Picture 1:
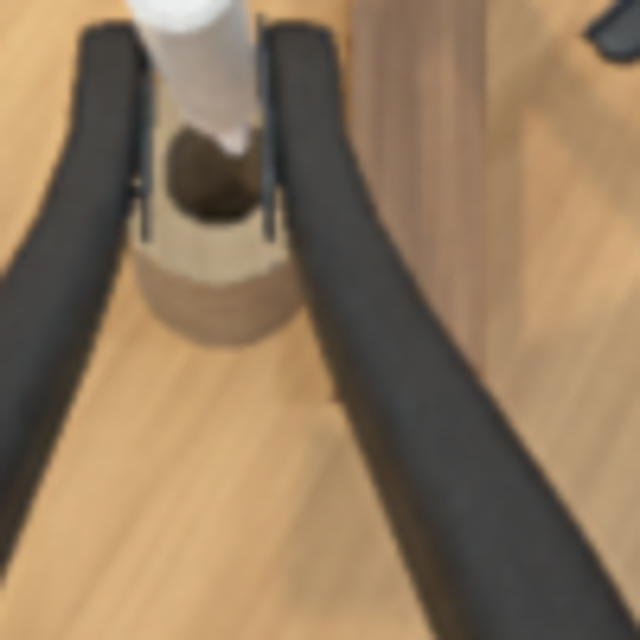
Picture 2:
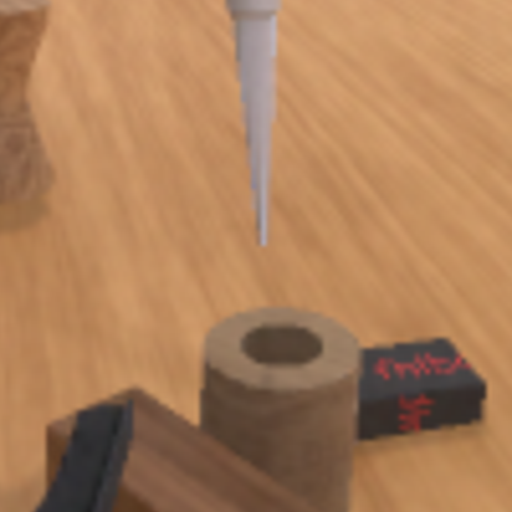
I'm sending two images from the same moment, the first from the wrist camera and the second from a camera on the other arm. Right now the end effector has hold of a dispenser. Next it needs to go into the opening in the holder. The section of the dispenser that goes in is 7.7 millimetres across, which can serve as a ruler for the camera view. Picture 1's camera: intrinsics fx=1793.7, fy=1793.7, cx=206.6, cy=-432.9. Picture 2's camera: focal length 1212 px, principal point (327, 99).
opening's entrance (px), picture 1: (218, 169)
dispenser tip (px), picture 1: (238, 148)
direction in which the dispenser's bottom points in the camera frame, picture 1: [0.07, 0.44, 0.90]
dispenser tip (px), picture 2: (263, 243)
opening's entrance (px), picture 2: (282, 345)
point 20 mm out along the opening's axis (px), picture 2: (287, 245)
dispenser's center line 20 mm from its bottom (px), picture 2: (258, 134)
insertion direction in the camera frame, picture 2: [-0.06, 0.95, 0.32]
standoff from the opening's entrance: 2.02 cm
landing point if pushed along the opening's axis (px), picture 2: (258, 344)
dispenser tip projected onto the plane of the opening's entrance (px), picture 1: (240, 192)
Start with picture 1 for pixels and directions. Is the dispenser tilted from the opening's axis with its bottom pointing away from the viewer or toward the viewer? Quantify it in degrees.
8° away
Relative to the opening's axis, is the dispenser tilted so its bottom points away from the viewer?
yes
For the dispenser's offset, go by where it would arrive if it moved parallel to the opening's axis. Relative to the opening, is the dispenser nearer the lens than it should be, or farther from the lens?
Nearer
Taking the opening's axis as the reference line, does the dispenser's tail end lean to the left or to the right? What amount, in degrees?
3° left
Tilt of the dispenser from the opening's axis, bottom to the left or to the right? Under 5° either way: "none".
none
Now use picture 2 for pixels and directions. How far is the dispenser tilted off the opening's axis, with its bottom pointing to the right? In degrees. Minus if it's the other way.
5
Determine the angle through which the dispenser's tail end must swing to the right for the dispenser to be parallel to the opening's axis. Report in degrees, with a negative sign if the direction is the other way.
5
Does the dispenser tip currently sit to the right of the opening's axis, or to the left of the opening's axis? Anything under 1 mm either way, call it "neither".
left
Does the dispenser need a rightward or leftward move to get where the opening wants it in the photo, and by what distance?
Rightward, 4.3 mm
